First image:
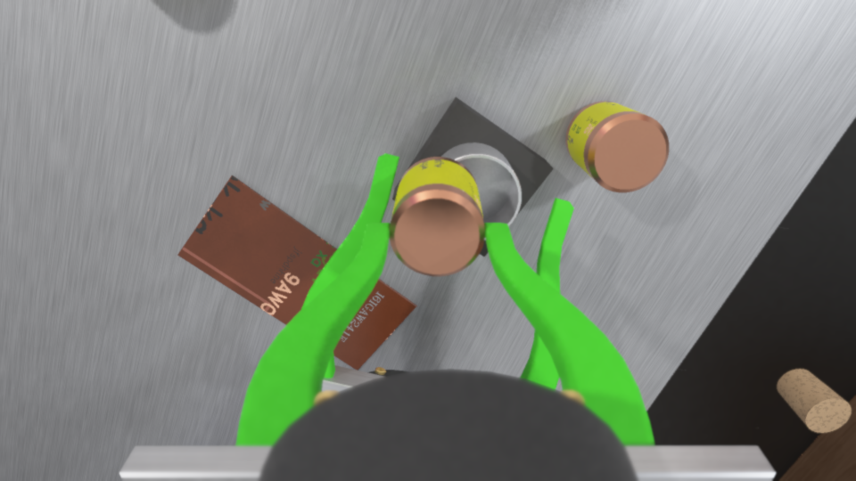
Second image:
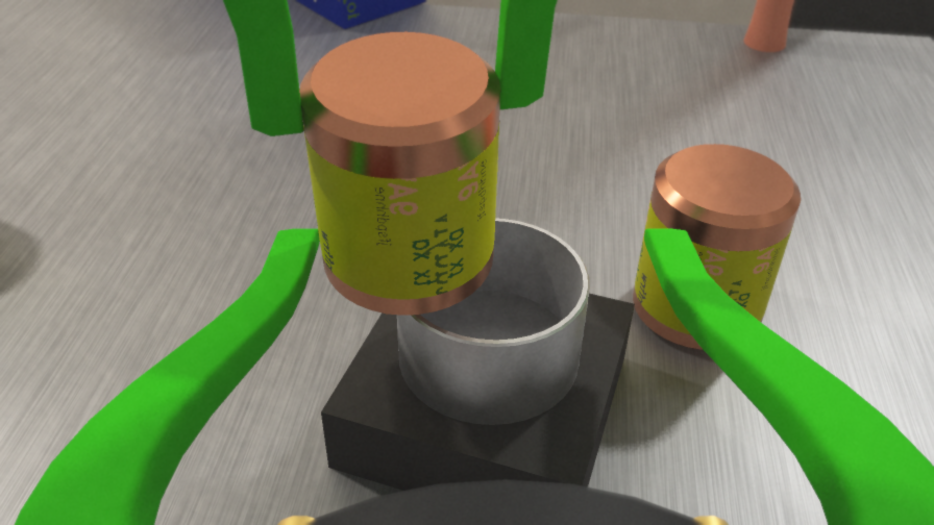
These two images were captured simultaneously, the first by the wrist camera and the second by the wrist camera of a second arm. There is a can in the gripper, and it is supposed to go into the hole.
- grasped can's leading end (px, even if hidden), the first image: (438, 193)
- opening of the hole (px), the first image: (475, 199)
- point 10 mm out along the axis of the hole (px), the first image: (477, 207)
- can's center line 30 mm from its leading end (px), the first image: (437, 225)
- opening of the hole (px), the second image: (492, 275)
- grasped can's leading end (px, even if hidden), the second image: (408, 260)
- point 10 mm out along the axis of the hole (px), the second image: (494, 234)
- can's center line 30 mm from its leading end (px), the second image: (402, 127)
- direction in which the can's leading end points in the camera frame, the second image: [-0.01, 0.73, 0.69]
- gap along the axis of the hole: 3.8 mm
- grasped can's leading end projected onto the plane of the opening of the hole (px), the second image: (409, 276)
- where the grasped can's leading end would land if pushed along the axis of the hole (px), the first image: (437, 191)

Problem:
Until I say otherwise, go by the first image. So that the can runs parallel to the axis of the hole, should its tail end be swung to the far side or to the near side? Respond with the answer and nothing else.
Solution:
near side

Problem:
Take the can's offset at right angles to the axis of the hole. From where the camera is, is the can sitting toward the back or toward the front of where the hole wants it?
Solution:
front

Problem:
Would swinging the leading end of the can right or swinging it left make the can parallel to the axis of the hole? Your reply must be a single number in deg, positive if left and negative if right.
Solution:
2

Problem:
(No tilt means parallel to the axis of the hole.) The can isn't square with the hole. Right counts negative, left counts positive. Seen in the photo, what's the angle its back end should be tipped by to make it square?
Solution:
-2°
